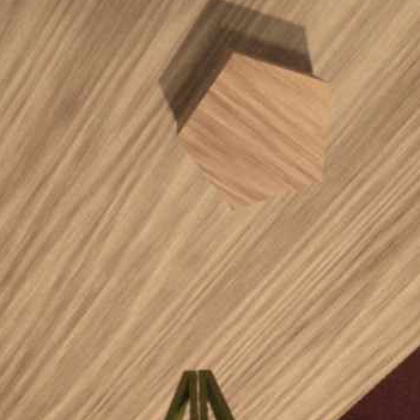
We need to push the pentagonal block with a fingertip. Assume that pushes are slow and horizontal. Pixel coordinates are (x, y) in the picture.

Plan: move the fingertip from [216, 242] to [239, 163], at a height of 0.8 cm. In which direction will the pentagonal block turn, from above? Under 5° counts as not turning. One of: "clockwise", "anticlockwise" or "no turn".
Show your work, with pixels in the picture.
In the picture, it goes mostly up.
The center of mass is at [254, 128]. Projected to the push's height, it's at [252, 124].
The push's line passes through the center of mass.
Pushing up, through the center of mass, slides it with almost no turn.
Answer: no turn
